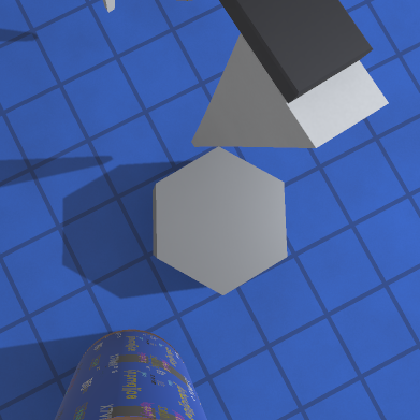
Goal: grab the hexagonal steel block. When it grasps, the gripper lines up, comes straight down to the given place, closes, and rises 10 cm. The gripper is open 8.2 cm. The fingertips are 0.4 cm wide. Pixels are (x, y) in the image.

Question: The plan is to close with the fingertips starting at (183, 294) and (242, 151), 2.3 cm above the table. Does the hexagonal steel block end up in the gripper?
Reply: Yes.
